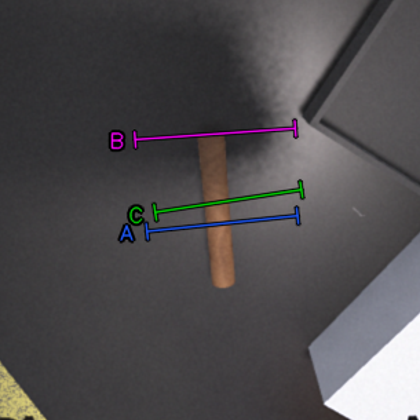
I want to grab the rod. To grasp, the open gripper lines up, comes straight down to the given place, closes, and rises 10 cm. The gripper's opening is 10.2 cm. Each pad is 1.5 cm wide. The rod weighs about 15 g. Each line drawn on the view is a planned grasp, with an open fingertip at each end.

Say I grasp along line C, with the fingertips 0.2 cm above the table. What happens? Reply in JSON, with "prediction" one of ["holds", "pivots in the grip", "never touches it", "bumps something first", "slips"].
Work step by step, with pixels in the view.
Open fingertips: (155, 212) and (301, 189)
Way in: clear.
The fingers overlap it by 1.5 cm from their tips.
Width at the pads: 1.7 cm
Once gripped, the pads press on it head-on.
Weight: about 15 g
Center of mass: (217, 213), 0.6 cm horizontally from the middle of where it's gripped
The pads can hold that.
Answer: {"prediction": "holds"}
